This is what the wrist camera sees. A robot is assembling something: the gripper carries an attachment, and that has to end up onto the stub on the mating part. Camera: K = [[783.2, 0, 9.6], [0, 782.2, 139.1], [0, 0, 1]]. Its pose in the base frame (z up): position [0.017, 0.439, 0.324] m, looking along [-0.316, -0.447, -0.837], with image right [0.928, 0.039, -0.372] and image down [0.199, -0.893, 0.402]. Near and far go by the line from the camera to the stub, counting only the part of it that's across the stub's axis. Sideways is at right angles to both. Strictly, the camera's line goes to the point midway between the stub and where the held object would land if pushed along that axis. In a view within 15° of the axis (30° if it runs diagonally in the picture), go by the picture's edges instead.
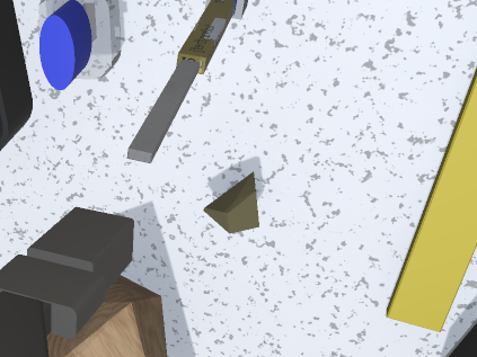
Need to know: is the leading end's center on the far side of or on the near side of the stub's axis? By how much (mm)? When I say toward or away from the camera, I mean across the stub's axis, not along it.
Near side, 6.5 mm
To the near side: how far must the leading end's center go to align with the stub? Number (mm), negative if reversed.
-6.5
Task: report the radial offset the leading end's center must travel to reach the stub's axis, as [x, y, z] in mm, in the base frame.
[-3.2, -5.8, 0.0]
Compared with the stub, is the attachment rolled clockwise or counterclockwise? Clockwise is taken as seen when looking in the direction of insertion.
Counterclockwise
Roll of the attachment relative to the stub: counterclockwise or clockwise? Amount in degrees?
Counterclockwise, 6°
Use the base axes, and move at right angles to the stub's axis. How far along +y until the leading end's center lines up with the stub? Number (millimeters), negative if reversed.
-5.8
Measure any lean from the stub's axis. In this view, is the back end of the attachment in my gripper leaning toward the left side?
Yes
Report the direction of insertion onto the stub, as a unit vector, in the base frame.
[0.00, 0.00, -1.00]
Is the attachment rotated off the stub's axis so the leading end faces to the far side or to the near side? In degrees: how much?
Far side, 3°
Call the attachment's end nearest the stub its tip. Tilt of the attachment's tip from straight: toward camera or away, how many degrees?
Away, 3°
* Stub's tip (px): (139, 156)
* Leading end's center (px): (103, 233)
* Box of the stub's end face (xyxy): [126, 148, 151, 164]
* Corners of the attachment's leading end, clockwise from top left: (74, 205), (134, 218), (132, 262), (73, 248)
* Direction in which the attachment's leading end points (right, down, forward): [0.48, -0.29, 0.83]
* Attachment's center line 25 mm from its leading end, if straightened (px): (59, 314)
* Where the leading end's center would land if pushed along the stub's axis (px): (155, 137)
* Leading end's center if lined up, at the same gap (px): (84, 255)
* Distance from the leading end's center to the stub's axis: 6.6 mm
